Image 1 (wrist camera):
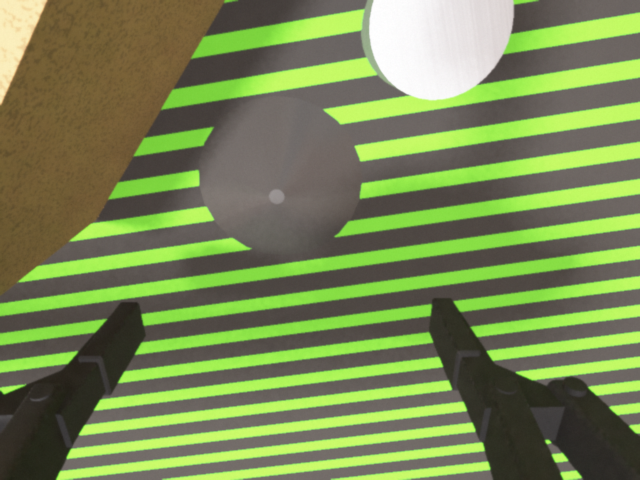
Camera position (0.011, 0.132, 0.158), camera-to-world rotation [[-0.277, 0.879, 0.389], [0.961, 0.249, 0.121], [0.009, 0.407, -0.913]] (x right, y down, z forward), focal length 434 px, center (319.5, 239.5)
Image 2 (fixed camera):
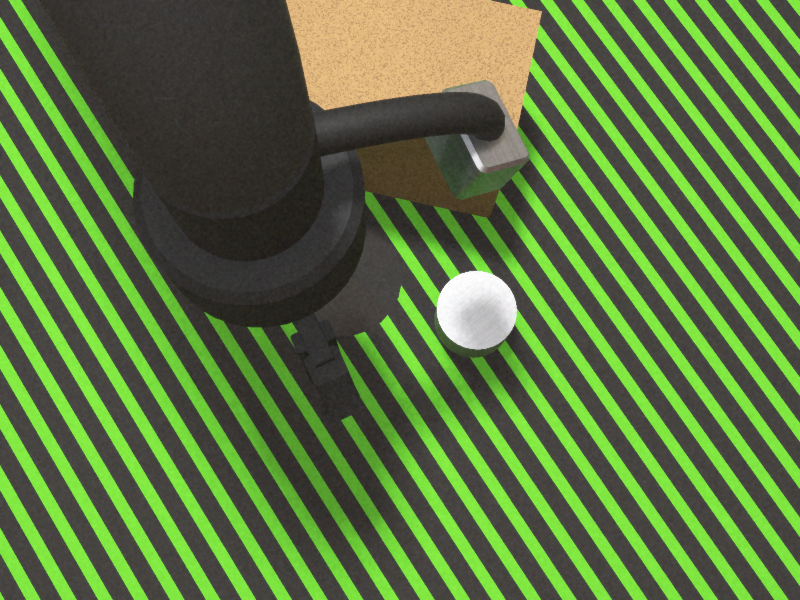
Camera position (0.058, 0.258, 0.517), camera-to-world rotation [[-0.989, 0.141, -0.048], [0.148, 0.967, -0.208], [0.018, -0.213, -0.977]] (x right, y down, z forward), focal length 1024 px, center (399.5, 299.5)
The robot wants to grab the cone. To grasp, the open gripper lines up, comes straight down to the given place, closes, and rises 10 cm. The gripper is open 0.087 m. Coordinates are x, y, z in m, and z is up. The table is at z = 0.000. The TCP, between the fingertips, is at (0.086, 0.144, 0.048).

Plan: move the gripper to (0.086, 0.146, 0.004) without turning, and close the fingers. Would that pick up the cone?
No.

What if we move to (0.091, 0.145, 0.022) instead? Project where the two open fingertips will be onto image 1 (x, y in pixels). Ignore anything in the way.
(170, 290) and (409, 287)

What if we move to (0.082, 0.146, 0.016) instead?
(183, 262) and (419, 259)

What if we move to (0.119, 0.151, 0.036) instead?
(164, 378) and (406, 375)

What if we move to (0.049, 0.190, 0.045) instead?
(323, 247) and (625, 243)

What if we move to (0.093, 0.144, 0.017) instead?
(170, 287) and (402, 284)

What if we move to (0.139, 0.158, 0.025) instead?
(184, 401) and (401, 398)

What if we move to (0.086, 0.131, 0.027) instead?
(128, 275) and (381, 272)
